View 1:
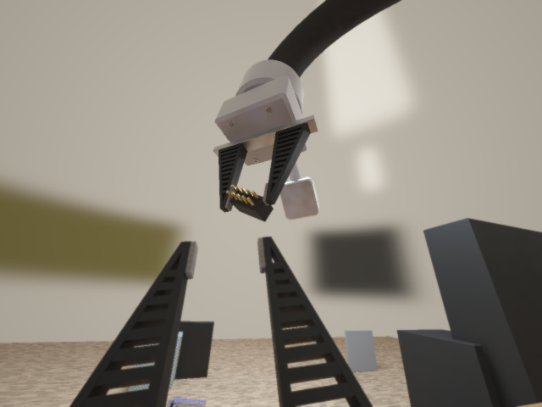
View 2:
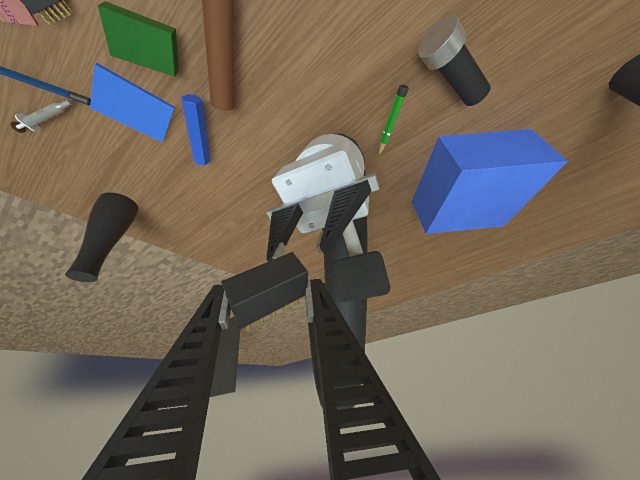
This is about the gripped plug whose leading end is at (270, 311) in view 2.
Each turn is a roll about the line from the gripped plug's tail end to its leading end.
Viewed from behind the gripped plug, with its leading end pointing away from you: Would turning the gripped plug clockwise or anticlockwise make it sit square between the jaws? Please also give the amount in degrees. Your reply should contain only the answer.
Clockwise, 27°
